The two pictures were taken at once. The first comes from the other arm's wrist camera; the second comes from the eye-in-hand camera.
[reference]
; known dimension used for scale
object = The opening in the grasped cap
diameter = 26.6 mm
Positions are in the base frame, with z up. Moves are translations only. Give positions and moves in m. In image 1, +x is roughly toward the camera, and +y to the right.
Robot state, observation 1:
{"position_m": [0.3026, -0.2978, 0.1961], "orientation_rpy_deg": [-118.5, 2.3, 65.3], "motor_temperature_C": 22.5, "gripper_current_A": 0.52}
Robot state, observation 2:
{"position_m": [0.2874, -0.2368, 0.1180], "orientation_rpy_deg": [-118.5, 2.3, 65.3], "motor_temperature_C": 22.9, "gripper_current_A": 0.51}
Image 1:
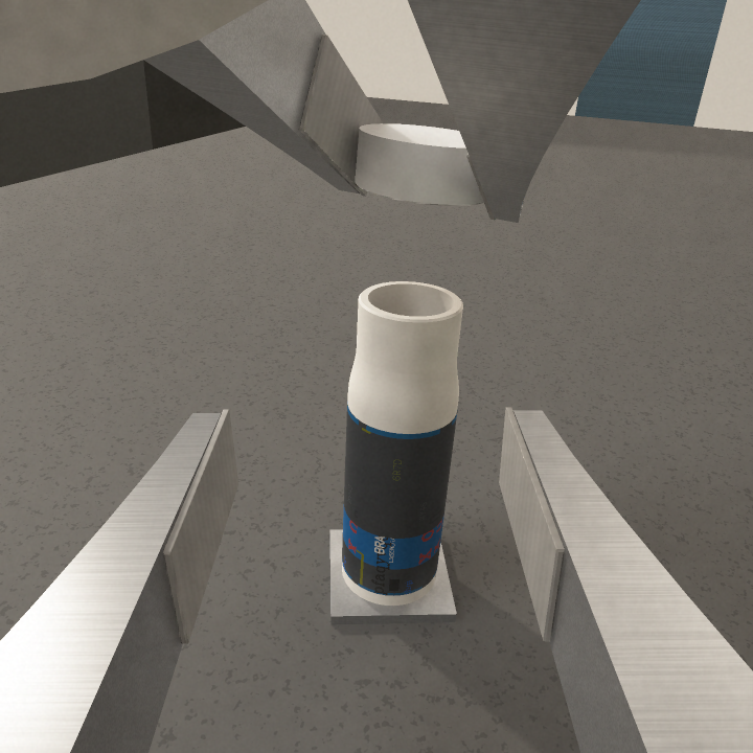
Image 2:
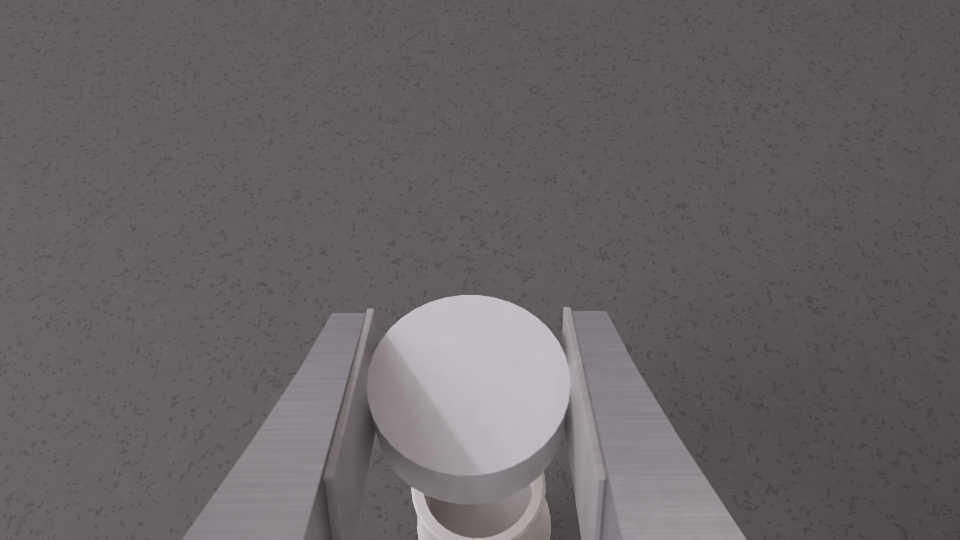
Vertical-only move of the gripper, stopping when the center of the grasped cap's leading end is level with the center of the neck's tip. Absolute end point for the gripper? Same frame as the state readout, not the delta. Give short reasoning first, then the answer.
Now at [0.2874, -0.2368, 0.1180]
Move by [0.0000, 0.0000, -0.0255]
x: 0.2874 + 0.0000 = 0.2874
y: -0.2368 + 0.0000 = -0.2368
z: 0.1180 - 0.0255 = 0.0925
Final answer: [0.2874, -0.2368, 0.0925]
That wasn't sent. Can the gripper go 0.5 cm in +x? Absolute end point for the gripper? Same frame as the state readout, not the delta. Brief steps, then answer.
Now at [0.2874, -0.2368, 0.1180]
Move by [0.0050, 0.0000, 0.0000]
x: 0.2874 + 0.0050 = 0.2924
y: -0.2368 + 0.0000 = -0.2368
z: 0.1180 + 0.0000 = 0.1180
Final answer: [0.2924, -0.2368, 0.1180]
